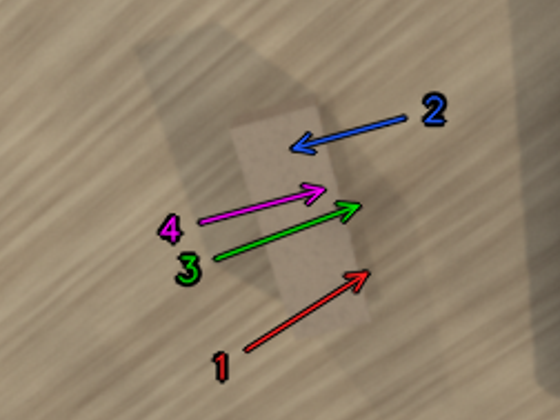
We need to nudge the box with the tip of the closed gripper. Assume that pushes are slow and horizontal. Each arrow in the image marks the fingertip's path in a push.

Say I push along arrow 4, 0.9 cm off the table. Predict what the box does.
It slides, and turns clockwise by about 35° (seen from above).
